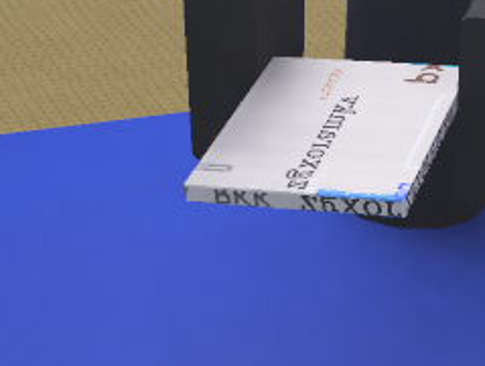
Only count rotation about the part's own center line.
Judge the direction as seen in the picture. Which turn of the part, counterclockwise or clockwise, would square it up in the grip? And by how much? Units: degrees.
5 degrees clockwise
